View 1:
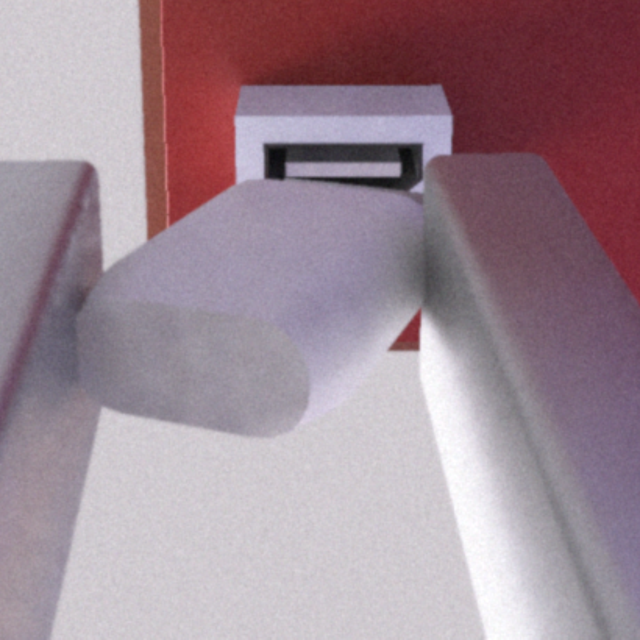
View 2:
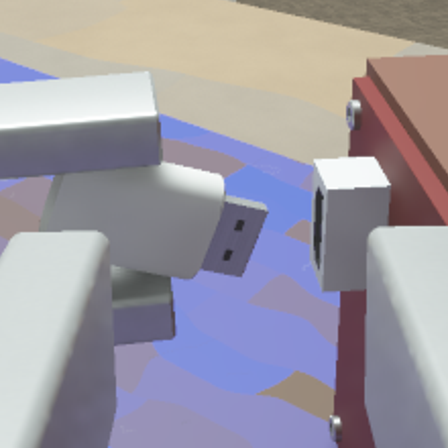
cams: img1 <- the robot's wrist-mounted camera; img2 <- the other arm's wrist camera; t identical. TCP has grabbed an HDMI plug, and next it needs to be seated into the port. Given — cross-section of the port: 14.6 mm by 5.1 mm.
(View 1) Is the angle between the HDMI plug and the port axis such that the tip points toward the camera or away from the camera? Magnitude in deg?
Away, 6°
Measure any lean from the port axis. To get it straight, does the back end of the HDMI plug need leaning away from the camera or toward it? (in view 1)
Away from the camera
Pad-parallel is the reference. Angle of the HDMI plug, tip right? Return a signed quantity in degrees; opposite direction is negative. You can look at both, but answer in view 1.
22
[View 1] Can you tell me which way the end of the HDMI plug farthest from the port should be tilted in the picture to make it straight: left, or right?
Right
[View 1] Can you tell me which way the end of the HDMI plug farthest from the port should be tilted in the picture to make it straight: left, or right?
Right
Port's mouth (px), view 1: (343, 172)
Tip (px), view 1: (360, 209)
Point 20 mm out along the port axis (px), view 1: (348, 251)
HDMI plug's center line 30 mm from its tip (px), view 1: (226, 329)
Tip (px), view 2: (253, 238)
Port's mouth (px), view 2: (318, 226)
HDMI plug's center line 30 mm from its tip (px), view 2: (90, 203)
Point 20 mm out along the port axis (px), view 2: (207, 233)
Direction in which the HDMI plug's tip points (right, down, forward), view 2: [0.92, 0.22, 0.33]
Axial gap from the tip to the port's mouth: 12 mm
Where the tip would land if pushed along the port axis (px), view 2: (318, 234)
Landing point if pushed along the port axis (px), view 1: (356, 166)
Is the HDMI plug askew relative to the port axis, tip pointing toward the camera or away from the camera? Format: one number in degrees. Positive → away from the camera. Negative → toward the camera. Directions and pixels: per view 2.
14
